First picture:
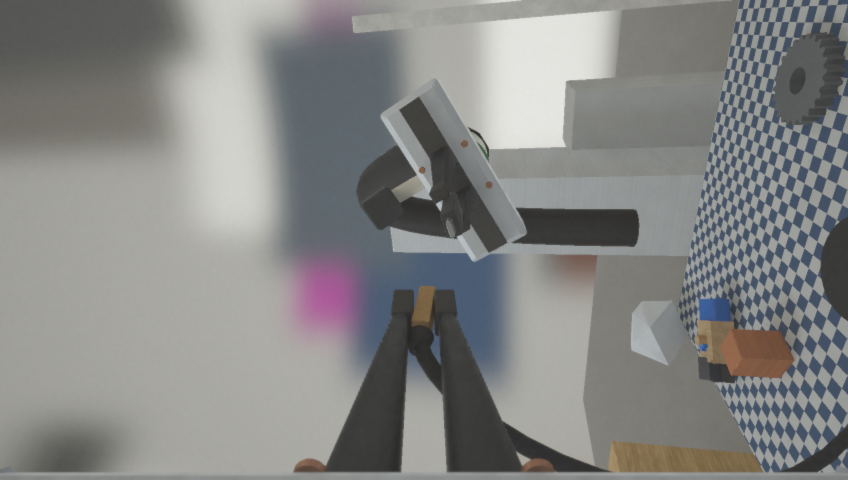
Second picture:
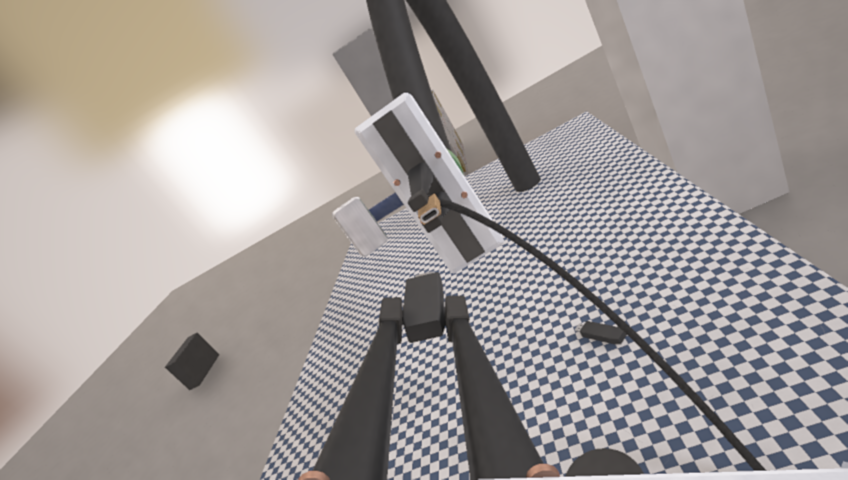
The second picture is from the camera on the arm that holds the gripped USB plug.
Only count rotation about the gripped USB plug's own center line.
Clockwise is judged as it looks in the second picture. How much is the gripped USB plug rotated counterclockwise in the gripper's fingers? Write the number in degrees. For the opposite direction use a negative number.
+13
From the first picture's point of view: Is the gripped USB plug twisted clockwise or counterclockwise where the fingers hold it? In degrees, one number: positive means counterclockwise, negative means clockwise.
-13
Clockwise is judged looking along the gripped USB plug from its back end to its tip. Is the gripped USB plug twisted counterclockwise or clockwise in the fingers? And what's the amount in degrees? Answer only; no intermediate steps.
Counterclockwise, 13 degrees
